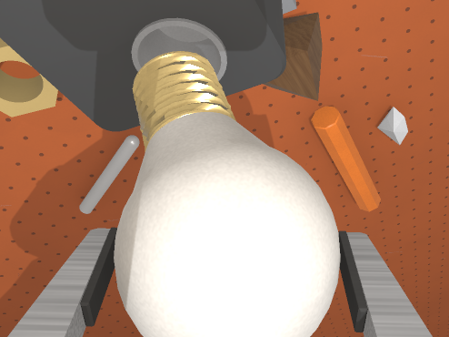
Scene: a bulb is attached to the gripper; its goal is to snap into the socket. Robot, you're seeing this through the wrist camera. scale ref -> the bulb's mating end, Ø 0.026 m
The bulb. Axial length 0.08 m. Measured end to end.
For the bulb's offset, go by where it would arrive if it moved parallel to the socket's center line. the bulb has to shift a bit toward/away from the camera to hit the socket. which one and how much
away, 1.0 mm

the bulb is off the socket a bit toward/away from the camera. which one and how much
toward, 1.0 mm

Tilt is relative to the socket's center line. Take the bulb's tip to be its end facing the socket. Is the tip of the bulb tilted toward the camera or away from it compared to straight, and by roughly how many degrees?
Away from the camera, 5.0°

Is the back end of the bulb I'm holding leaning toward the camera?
Yes.

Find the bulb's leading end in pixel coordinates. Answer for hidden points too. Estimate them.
(174, 82)

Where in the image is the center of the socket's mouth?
(179, 60)

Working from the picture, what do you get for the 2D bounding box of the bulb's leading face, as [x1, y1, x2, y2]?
[135, 51, 211, 110]

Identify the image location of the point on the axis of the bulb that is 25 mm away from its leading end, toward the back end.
(194, 144)

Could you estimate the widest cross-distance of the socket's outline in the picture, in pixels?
84

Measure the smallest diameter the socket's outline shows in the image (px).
63

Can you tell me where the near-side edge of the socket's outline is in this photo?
(185, 27)

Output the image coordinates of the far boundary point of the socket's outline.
(174, 89)

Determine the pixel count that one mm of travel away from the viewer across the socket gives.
2.3

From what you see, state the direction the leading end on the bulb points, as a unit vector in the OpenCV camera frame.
[-0.30, -0.71, 0.64]

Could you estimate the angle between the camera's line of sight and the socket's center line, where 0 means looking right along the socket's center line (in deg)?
41.8

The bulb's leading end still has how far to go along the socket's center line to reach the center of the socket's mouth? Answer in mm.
11.7 mm

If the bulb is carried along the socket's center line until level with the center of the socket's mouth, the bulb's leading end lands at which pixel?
(178, 57)
